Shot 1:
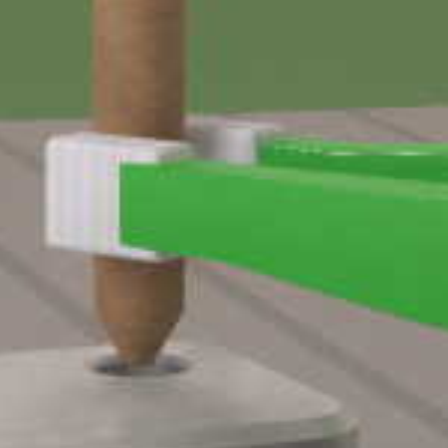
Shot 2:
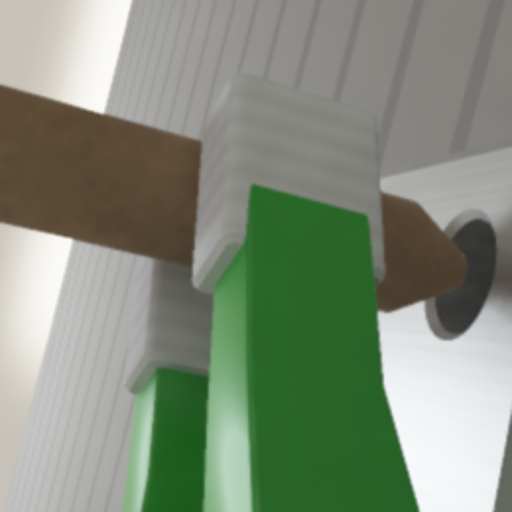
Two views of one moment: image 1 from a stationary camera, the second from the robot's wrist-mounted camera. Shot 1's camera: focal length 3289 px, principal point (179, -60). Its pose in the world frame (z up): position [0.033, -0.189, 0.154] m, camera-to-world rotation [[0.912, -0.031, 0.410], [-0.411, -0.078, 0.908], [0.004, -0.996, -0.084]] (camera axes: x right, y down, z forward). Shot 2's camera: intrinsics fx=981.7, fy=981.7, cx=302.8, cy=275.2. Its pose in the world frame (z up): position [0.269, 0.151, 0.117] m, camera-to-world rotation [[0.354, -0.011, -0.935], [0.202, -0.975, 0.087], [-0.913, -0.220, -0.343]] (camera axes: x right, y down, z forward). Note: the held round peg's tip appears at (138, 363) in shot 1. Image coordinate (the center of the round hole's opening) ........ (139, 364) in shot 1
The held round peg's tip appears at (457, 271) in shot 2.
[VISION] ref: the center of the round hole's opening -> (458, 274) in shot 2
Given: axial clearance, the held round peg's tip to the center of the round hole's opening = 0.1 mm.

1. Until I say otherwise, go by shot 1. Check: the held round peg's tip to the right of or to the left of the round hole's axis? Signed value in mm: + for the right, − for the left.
0.0
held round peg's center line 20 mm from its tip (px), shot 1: (139, 195)
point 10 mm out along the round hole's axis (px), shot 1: (139, 281)
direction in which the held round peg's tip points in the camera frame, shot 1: [0.00, 1.00, 0.08]
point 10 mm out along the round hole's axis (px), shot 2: (365, 250)
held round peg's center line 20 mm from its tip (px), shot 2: (263, 222)
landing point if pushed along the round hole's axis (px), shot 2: (458, 272)
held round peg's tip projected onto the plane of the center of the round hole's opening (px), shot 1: (138, 364)
